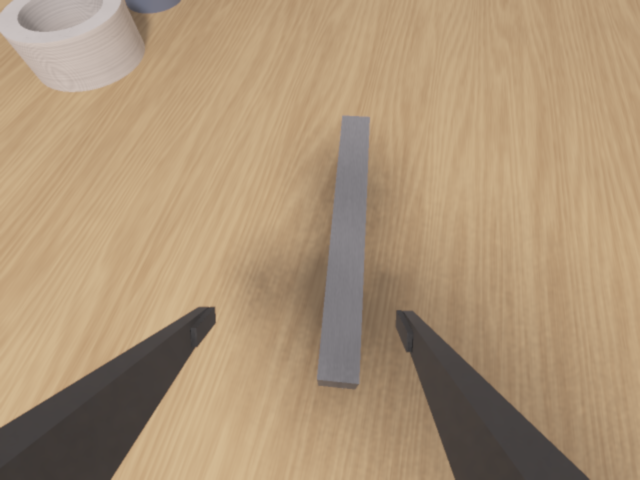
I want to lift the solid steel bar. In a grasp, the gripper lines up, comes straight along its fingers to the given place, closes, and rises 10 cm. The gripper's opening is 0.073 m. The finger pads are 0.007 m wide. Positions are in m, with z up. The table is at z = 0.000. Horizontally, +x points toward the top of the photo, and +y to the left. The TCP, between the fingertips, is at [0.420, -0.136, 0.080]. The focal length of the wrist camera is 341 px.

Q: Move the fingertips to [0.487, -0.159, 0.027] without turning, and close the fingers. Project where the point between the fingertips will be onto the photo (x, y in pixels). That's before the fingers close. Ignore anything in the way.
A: [348, 236]

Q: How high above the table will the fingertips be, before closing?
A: 0.027 m

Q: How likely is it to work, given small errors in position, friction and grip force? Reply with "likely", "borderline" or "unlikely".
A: borderline
